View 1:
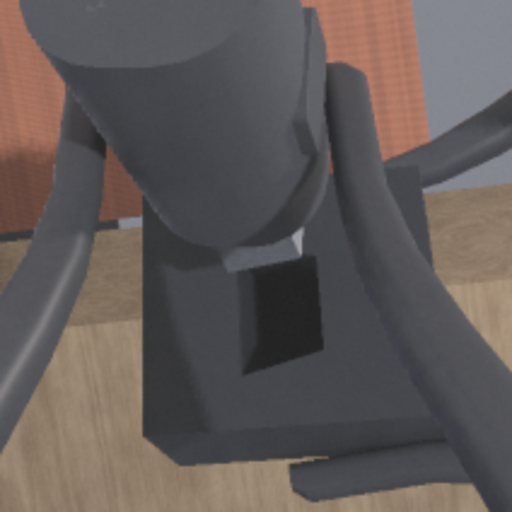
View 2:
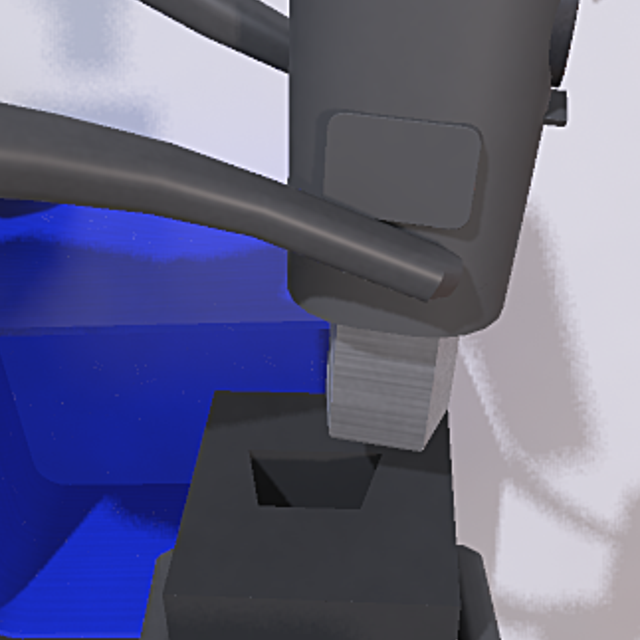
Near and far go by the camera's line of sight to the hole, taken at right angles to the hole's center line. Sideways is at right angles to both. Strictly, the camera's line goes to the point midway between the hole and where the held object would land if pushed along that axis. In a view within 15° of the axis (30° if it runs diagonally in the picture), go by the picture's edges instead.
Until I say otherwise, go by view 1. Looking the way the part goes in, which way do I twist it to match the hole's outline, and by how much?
Counterclockwise, 7.2°
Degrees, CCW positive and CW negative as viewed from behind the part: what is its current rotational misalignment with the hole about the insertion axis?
-7.2°
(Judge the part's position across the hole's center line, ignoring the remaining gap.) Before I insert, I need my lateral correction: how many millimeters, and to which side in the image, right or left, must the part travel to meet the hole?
3.8 mm, left
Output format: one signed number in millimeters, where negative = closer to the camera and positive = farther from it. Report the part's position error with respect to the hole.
7.0
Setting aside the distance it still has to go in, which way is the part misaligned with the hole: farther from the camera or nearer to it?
Farther
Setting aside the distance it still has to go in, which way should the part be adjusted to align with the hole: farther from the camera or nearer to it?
Nearer
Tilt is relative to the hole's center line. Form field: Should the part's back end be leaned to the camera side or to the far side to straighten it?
The back end should be leaned 4.1° to the camera side.
